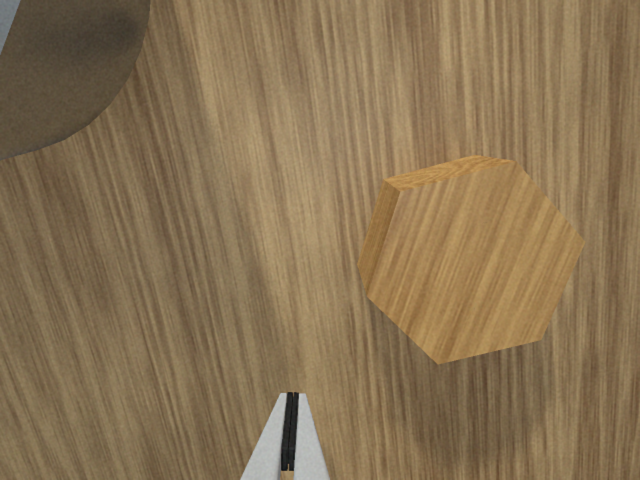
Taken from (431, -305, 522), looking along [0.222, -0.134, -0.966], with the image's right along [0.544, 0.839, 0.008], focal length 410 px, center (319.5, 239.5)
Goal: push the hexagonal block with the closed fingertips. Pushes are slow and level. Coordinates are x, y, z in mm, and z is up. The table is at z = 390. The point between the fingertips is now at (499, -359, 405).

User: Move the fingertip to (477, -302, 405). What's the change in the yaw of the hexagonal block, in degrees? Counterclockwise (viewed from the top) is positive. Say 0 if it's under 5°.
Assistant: -17
